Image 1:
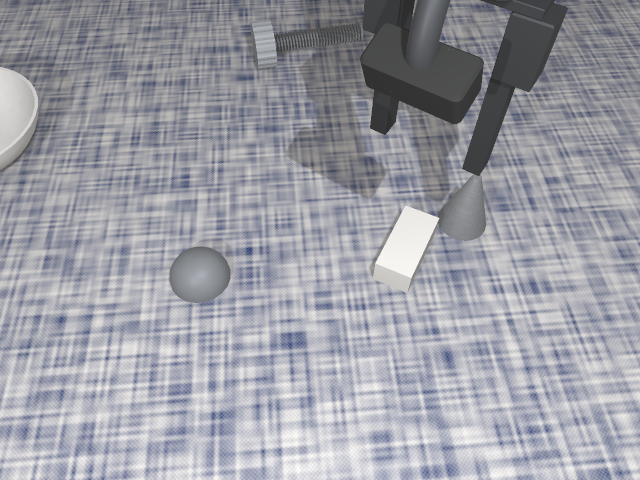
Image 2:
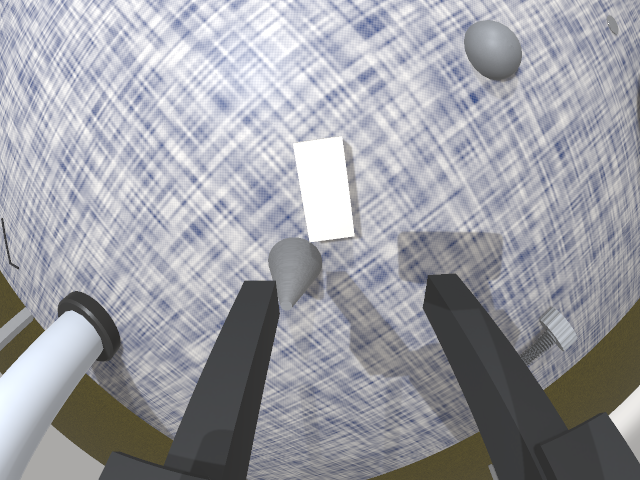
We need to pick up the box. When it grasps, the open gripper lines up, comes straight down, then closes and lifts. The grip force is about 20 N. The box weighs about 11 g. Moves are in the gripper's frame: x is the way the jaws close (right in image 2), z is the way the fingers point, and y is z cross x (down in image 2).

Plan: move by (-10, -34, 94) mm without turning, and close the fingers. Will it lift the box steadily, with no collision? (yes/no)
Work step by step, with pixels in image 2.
Open fingertips: (279, 176) and (368, 173)
Their height above the table: 5 mm
Way in: clear.
The fingers overlap it by 18 mm from their tips.
Width at the pads: 30 mm
Once gripped, the pads press on it about 5° from head-on.
Weight: about 11 g
Center of mass: (324, 187), 8 mm horizontally from the middle of where it's gripped
The pads can hold that.
Answer: yes

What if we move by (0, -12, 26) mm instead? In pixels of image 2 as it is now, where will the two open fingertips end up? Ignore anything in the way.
(283, 243) and (410, 240)

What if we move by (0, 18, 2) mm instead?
(283, 325) and (417, 320)
